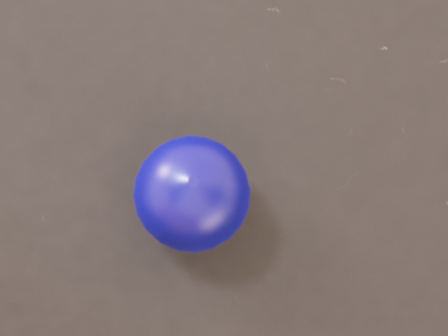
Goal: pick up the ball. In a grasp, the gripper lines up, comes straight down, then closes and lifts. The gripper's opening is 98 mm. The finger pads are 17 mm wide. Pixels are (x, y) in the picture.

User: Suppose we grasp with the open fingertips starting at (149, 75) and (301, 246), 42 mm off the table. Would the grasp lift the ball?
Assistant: No
